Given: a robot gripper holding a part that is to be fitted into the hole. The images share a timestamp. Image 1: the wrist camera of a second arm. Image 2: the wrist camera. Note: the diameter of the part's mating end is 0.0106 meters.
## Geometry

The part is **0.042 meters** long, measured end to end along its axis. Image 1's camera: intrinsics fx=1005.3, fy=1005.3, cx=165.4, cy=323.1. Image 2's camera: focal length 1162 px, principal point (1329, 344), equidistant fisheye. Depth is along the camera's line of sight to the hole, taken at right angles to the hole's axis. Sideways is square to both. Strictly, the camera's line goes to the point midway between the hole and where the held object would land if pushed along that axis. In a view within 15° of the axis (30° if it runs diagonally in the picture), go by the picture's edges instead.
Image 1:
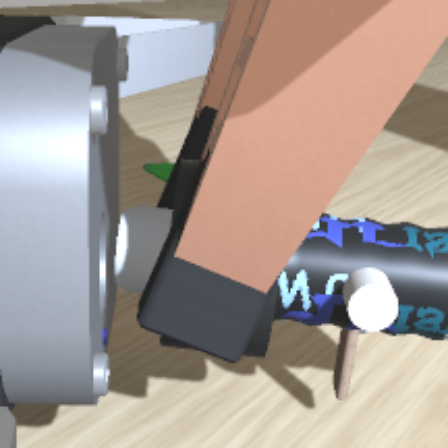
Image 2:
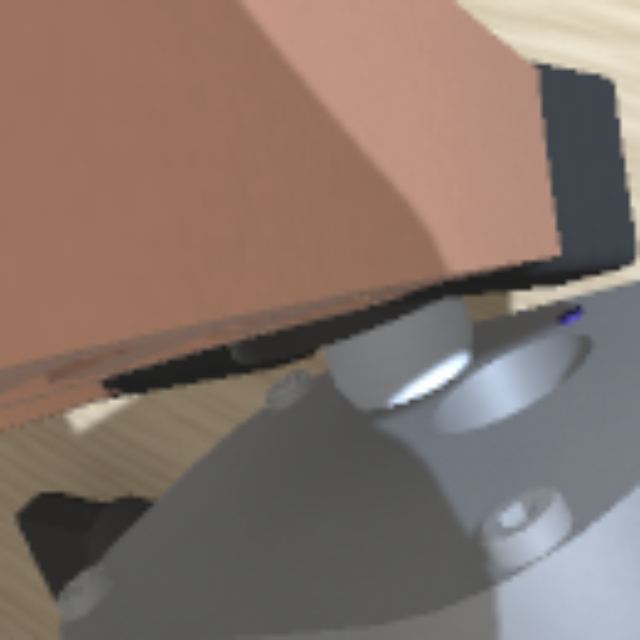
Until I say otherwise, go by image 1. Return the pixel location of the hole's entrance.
(102, 264)
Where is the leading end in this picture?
(119, 247)
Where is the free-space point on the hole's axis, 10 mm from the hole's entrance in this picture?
(190, 265)
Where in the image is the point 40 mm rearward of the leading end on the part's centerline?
(446, 284)
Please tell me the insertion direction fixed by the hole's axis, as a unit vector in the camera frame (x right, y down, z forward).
[-1.00, -0.02, 0.00]
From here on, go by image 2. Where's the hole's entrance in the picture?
(511, 381)
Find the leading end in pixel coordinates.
(412, 380)
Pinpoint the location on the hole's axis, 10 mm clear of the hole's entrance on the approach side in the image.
(449, 236)
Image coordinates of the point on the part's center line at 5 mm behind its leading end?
(388, 309)
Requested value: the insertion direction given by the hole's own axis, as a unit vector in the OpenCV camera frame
[0.15, 0.87, 0.47]
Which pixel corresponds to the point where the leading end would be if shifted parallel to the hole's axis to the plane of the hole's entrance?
(421, 399)
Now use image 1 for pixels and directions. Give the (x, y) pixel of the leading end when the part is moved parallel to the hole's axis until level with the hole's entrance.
(107, 247)
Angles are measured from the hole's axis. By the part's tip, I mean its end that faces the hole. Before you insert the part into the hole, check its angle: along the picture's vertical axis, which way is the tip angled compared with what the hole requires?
Up
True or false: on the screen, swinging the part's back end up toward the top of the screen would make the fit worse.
False
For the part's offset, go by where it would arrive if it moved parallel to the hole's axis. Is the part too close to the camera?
No.
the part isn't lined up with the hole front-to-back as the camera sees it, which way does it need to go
forward, toward the camera
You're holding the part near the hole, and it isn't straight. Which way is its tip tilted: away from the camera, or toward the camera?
away
